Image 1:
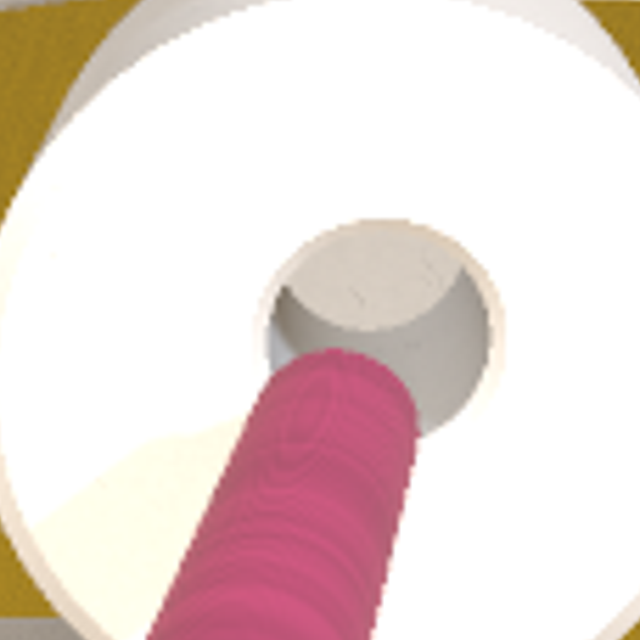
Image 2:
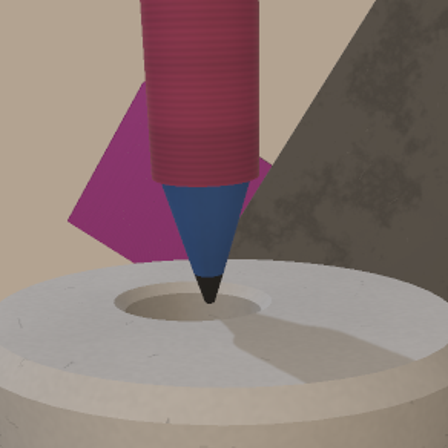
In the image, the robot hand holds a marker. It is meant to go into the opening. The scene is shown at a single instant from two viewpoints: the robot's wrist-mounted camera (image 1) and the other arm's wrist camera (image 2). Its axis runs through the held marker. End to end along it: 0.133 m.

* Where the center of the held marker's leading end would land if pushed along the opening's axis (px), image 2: (209, 303)
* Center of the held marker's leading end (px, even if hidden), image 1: (353, 377)
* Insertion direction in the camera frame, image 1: [0.12, -0.41, 0.90]

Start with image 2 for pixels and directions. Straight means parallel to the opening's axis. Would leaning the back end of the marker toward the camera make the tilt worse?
Yes
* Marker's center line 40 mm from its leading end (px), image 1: (290, 558)
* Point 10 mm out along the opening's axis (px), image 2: (191, 211)

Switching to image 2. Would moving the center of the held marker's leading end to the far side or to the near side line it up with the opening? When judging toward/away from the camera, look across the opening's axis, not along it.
Far side

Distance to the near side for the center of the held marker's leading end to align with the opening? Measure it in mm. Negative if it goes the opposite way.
-2.0
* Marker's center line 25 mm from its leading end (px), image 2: (201, 62)

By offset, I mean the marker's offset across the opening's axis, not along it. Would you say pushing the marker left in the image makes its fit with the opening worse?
No

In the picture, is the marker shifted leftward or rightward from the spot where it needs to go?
It's shifted rightward.
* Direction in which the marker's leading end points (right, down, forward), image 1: [0.22, -0.40, 0.89]
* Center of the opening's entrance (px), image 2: (193, 299)
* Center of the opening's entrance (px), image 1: (378, 346)
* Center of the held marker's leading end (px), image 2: (209, 301)
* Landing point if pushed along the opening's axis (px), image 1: (353, 376)
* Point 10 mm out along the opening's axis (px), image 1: (380, 384)

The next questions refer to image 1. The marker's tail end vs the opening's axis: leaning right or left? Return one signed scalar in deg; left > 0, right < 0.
6

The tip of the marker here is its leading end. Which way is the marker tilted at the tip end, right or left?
Right

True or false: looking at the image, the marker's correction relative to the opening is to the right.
True

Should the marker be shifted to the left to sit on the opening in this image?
No
